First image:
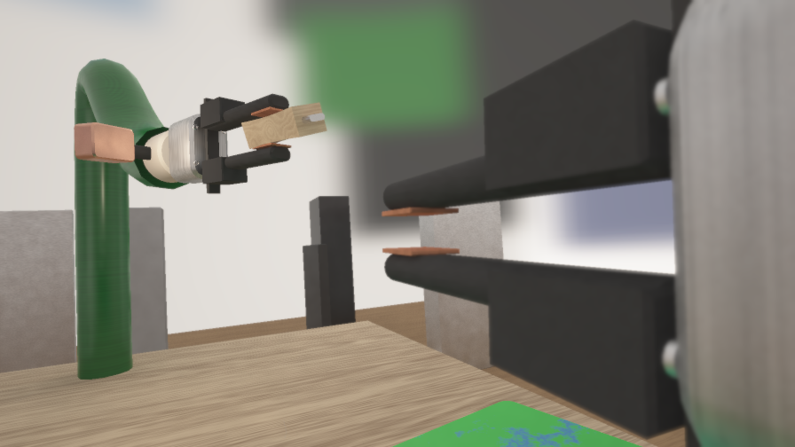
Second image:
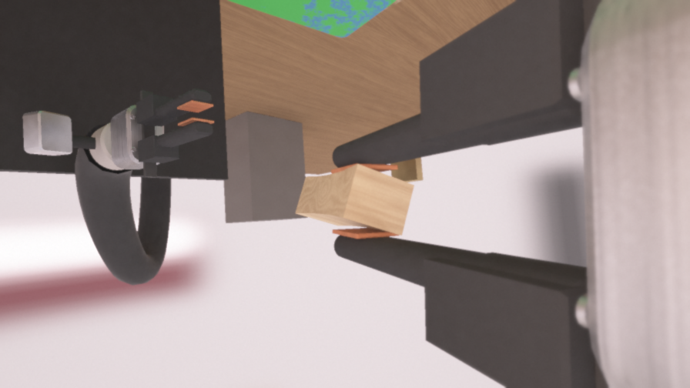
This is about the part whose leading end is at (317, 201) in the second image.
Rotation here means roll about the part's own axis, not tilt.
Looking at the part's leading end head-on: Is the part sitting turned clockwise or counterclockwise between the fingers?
counterclockwise
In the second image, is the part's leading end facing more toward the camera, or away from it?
away
